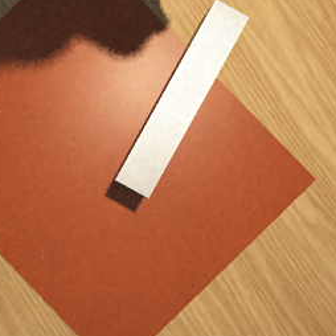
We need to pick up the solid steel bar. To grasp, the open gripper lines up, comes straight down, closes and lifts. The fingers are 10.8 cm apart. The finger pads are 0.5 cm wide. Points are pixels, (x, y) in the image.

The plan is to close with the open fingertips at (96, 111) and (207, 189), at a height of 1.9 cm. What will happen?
It swings in the fingers, since they grip too far from its center of mass.
